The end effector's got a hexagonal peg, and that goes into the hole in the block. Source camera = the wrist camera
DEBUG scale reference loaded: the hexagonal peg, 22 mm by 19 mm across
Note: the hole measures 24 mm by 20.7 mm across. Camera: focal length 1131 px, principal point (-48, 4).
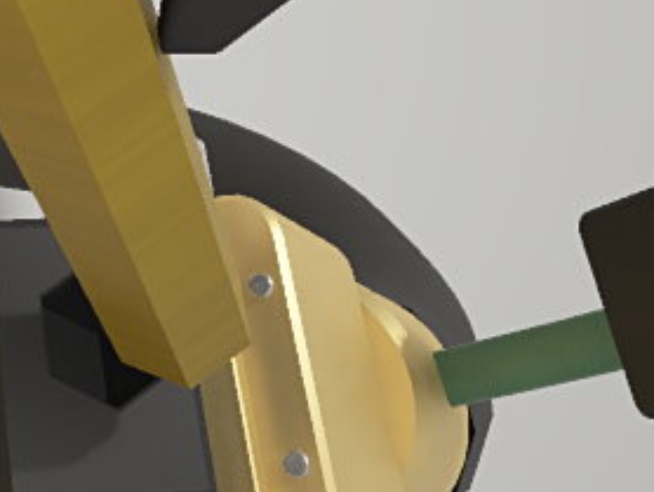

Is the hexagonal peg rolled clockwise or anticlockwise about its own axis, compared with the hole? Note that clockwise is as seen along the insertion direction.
Clockwise
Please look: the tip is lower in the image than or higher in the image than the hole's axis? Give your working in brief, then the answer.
Tip at (181, 318), hole at (108, 330)
Gap along the axis ≈ 16.4 mm
Pushed straight in, it lands at (148, 338)
Its miss has a component of 6.4 px toward the bottom of the picture
Scale that way ≈ 6.32 px/mm
Offset = 6.4 / 6.32 = 1.0 mm
Final answer: Lower
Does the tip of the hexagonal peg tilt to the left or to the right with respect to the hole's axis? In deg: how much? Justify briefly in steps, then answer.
Tip at (181, 318)
50 mm back along its center line: (104, 133)
If it were straight, that would be at (327, 232)
The difference has a component of 189.3 px to the left
At about 8.34 px/mm, that's 189.3 / 8.34 = 22.7 mm
Its back end leans asin(22.7 / 50) = 27° that way, so its tip points to the right
Final answer: Right, 27 deg
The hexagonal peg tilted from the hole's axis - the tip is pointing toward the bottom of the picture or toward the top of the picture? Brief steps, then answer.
Tip at (181, 318)
50 mm back along its center line: (104, 133)
If it were straight, that would be at (327, 232)
The difference has a component of 110.0 px toward the top of the picture
At about 8.44 px/mm, that's 110.0 / 8.44 = 13.0 mm
Its back end leans asin(13.0 / 50) = 15° that way, so its tip points toward the bottom of the picture
Final answer: Down
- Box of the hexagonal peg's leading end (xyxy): [116, 256, 249, 386]
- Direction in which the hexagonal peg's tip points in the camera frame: [0.32, 0.64, 0.70]
